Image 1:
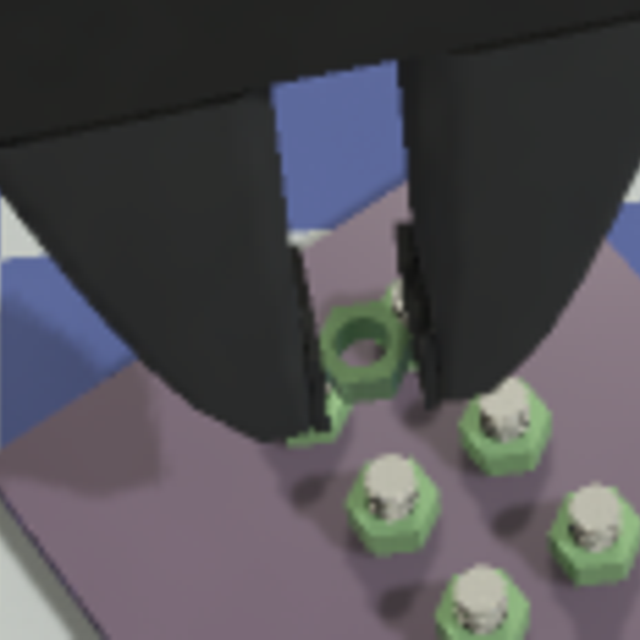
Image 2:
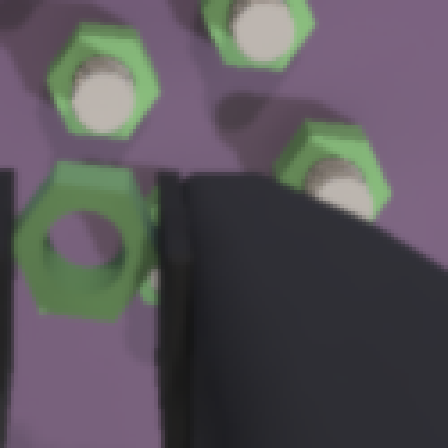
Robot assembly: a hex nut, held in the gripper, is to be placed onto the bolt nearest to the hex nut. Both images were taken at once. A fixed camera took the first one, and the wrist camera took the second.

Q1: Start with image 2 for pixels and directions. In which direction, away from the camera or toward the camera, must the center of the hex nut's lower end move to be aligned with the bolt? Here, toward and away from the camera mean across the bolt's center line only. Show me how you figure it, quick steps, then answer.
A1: Image 2: leading end at [87, 226], bolt at [102, 103]
Image 1: leading end at [366, 364], bolt at [389, 476]
Let g be the gap along the axis, d the offset away from image 2's camera, and s the offset to the right in image 2
s ≈ -1.1 mm
In image 2 it looks 9.0 mm out along the axis: 0.29 g + 0.96 d + 0.01 s = 9.0
In image 1 it looks 12.5 mm out along the axis: 0.46 g - 0.88 d + 0.06 s = 12.5
Solving: g = 28.7 mm, d = 0.7 mm
=> toward
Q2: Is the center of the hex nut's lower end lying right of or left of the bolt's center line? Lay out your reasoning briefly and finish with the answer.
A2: Leading end at [87, 226], bolt at [102, 103]
Gap along the axis ≈ 28.6 mm
Pushed straight on, it lands at [91, 111]
Its miss has a component of 11.7 px left
Scale that way ≈ 10.62 px/mm
Offset = 11.7 / 10.62 = 1.1 mm
=> left
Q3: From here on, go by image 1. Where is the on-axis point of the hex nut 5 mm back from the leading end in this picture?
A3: [362, 342]
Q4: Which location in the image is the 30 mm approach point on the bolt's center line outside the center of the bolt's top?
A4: [374, 350]
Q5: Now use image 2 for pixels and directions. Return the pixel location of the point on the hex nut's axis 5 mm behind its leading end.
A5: [84, 252]
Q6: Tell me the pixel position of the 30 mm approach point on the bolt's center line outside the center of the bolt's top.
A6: [102, 223]
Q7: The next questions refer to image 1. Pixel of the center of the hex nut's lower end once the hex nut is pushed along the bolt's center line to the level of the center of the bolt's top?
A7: [381, 484]
